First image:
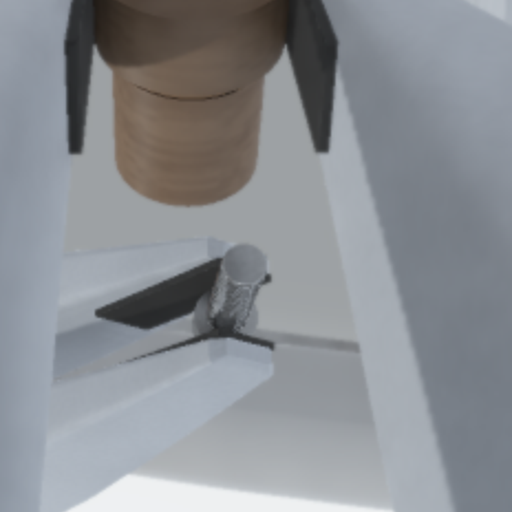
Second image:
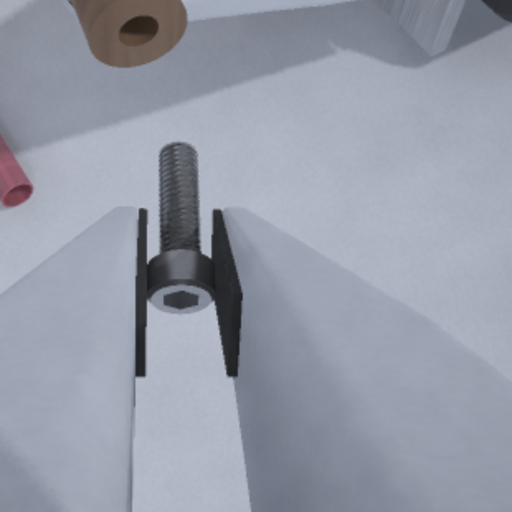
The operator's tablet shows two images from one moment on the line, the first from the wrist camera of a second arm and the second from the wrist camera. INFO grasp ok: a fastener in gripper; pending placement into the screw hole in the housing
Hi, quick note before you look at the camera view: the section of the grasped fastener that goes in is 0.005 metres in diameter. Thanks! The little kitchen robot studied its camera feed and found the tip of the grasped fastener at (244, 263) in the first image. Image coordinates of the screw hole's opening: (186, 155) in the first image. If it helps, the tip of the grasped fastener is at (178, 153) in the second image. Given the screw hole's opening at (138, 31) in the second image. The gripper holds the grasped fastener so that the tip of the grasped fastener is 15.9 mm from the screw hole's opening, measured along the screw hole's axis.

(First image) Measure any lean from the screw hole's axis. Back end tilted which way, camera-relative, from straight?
Away from the camera.
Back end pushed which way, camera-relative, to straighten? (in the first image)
Toward the camera.
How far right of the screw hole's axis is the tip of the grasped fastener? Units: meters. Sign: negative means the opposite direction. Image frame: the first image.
0.007
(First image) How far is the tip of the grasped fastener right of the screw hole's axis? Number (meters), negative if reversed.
0.007
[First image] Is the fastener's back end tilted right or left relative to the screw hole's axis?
left
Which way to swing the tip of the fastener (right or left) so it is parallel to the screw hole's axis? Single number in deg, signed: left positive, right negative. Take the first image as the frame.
5
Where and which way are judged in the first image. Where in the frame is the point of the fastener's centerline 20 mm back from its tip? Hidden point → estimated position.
(223, 324)
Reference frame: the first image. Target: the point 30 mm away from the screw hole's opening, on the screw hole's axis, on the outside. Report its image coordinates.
(179, 341)
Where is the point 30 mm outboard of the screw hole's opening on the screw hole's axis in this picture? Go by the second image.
(220, 216)
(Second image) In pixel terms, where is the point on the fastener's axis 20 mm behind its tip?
(180, 291)
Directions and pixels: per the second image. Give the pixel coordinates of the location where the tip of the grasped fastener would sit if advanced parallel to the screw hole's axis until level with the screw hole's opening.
(140, 64)
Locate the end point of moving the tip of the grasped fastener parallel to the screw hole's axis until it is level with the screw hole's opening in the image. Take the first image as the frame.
(255, 156)
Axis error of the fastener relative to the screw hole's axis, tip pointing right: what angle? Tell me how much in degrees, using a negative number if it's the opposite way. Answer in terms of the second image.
17
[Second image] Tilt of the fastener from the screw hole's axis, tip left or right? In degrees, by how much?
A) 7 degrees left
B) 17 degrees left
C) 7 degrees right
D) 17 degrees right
D
